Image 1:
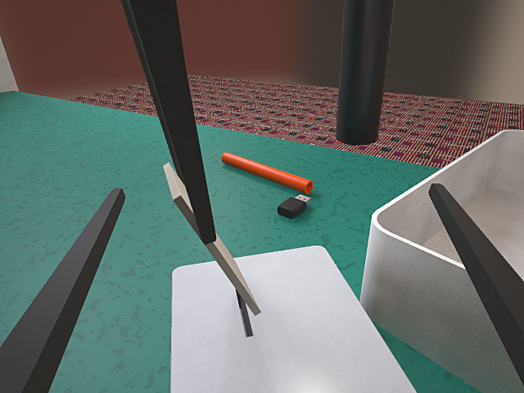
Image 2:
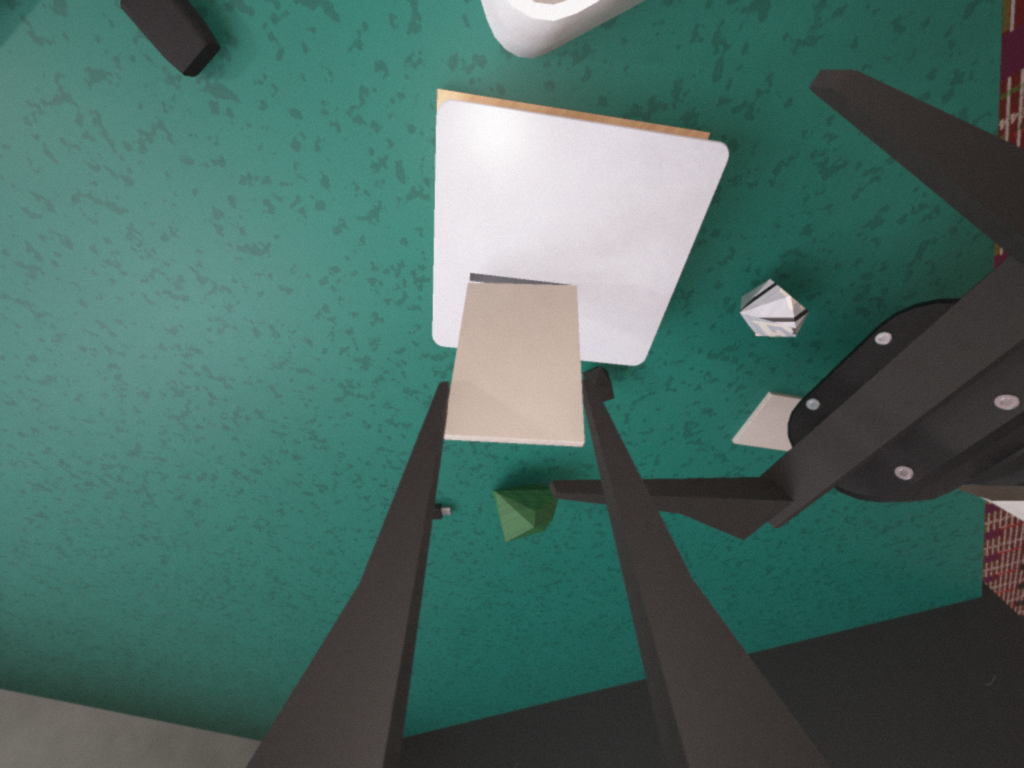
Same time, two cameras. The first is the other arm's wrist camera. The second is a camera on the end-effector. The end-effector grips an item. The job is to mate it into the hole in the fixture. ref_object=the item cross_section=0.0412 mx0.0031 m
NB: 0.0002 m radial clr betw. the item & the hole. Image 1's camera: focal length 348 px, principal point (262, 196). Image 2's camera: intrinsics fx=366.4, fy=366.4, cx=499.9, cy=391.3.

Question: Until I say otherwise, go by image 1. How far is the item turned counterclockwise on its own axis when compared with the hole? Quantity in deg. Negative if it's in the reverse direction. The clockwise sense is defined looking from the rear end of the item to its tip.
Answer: 8

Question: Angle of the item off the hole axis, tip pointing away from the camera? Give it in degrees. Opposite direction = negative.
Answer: 1
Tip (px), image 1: (244, 286)
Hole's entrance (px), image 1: (241, 302)
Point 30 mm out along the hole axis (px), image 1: (238, 252)
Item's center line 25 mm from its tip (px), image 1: (218, 248)
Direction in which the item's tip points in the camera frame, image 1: [0.42, 0.77, 0.47]
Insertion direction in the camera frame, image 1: [0.02, 0.88, 0.47]
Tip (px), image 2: (521, 286)
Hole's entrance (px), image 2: (520, 282)
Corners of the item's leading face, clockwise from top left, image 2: (467, 282), (576, 285), (575, 291), (468, 288)
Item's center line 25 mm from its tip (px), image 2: (518, 338)
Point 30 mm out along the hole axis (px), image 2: (526, 313)
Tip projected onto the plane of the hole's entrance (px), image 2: (520, 278)
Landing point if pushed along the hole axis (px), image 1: (245, 300)

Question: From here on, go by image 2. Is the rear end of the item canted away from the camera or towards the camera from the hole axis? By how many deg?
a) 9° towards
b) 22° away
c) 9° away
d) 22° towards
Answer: b
